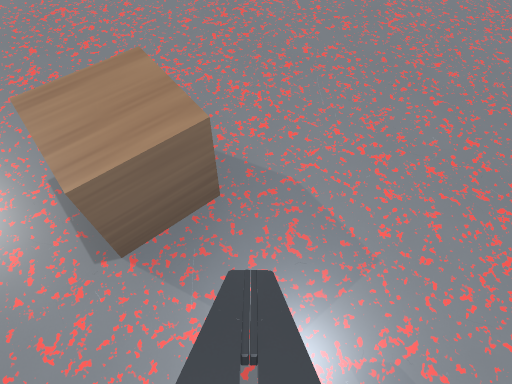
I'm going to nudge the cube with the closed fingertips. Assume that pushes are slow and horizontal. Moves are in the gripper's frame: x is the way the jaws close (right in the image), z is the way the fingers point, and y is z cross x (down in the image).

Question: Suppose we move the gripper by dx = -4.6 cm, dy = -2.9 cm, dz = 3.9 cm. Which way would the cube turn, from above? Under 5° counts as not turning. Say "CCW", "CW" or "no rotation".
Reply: no rotation
